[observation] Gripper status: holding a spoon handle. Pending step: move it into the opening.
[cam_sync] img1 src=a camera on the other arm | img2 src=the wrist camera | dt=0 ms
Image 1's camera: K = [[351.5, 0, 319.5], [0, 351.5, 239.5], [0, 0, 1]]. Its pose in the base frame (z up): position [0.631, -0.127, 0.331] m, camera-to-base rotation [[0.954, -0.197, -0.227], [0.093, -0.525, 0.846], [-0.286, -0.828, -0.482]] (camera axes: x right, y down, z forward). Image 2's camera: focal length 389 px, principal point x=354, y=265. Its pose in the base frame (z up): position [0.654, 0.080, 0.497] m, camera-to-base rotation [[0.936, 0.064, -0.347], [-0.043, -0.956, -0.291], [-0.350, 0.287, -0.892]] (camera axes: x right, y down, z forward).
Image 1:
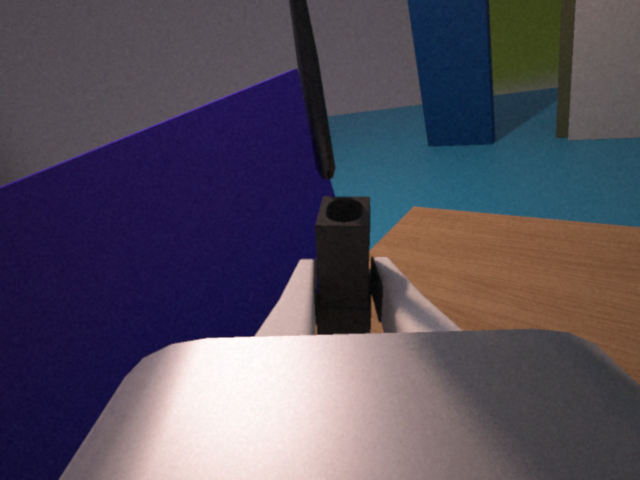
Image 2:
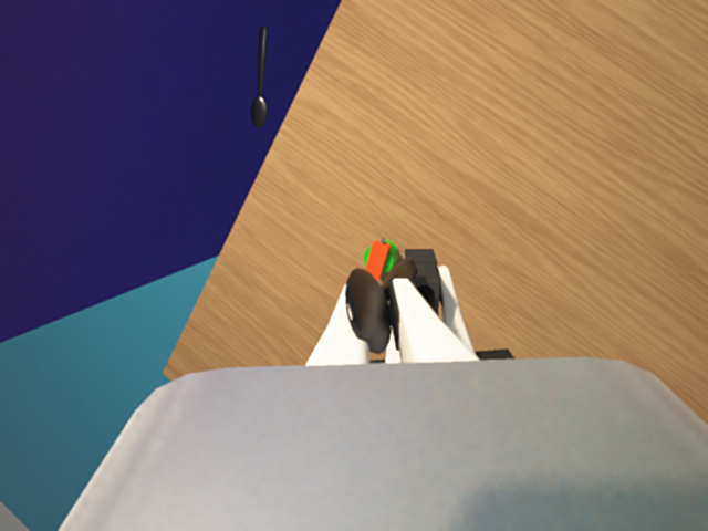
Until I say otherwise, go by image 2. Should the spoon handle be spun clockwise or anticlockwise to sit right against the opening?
clockwise
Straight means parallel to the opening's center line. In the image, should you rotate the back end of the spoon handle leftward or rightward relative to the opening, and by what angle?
Rightward, 7°
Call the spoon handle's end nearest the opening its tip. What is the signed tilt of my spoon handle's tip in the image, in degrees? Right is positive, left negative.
7°
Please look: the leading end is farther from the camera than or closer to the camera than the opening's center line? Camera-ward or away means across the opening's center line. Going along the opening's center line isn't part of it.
closer
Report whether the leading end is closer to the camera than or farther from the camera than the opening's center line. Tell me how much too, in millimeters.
closer, 23.3 mm
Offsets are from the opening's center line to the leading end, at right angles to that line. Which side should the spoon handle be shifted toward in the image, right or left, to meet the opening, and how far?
Right, 5.1 mm
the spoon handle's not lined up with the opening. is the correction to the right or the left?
to the right
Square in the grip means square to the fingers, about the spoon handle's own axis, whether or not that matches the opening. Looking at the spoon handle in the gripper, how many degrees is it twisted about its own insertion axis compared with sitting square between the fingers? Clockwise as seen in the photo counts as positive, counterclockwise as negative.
-21°
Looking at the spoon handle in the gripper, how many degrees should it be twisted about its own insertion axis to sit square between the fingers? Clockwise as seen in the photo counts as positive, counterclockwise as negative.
21°
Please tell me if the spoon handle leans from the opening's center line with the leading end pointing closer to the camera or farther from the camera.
farther
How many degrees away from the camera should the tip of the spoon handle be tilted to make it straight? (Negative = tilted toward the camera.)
-11°
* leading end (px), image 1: x=327, y=177
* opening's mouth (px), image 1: x=344, y=209
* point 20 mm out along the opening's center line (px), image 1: x=344, y=156
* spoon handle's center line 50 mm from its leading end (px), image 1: x=304, y=43
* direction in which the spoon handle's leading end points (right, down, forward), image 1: [0.17, 0.92, 0.35]
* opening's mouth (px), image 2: x=423, y=299
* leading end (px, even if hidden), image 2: x=410, y=266
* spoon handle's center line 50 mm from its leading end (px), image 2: x=398, y=279
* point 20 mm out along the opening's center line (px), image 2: x=425, y=312
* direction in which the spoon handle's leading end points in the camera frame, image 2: [0.26, -0.12, 0.96]
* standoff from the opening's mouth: 3.5 mm
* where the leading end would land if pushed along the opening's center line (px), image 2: x=410, y=264
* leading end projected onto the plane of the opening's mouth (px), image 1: x=327, y=185
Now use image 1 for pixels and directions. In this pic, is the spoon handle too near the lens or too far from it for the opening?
Too far
